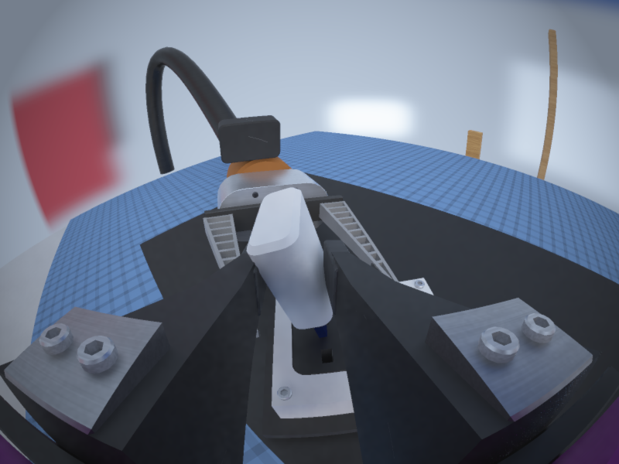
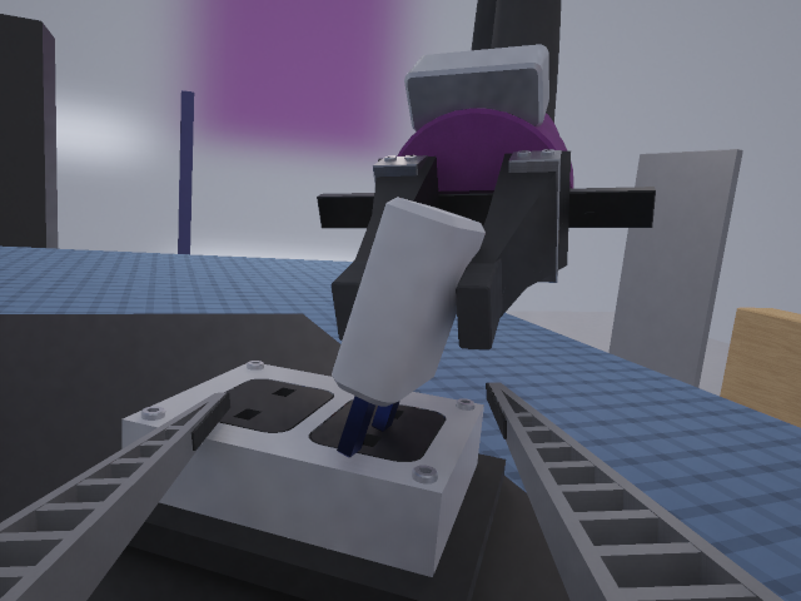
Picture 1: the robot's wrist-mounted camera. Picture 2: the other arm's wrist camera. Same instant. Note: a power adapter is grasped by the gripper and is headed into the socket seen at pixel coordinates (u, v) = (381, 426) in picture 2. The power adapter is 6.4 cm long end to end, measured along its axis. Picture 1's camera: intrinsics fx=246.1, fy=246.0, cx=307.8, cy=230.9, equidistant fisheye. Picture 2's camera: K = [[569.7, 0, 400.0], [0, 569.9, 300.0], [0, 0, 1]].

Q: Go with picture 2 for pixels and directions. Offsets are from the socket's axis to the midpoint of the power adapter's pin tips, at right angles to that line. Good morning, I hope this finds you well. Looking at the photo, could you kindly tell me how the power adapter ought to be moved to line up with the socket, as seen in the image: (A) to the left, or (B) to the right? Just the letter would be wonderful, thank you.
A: B

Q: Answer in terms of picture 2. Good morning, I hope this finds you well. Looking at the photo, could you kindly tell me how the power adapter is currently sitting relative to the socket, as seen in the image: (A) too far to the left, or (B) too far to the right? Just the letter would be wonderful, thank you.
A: A

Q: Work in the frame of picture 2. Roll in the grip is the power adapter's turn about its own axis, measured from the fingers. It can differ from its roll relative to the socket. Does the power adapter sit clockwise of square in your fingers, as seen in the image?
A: Yes

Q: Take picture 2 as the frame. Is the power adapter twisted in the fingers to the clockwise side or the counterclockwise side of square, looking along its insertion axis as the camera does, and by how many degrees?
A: the clockwise side, 3 degrees

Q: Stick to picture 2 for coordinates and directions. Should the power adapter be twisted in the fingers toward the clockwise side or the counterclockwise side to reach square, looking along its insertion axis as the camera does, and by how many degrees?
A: the counterclockwise side, 3 degrees

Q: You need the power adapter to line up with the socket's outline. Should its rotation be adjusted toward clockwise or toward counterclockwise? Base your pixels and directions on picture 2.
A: It should be adjusted toward counterclockwise.

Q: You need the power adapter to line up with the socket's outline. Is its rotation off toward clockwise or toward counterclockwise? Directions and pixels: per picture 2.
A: It's off toward clockwise.

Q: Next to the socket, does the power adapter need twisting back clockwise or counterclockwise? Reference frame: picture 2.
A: counterclockwise

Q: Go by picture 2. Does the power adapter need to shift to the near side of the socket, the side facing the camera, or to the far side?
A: far

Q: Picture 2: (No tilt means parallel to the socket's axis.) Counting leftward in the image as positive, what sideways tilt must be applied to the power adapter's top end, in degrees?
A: 13°
